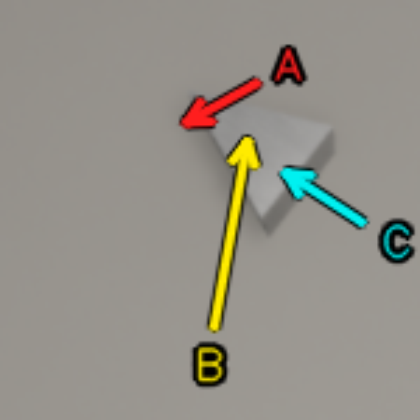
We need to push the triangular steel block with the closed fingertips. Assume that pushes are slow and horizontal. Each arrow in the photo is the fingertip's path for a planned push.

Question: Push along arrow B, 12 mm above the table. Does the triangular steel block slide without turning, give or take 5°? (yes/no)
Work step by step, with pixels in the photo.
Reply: The push goes from (214, 327) to (247, 141).
In the photo, it goes mostly up.
The center of mass is at (264, 157). Projected to the push's height, it's at (265, 161).
The push's line passes left of the center of mass.
Pushing up, left of the center of mass, turns it clockwise.
Answer: no
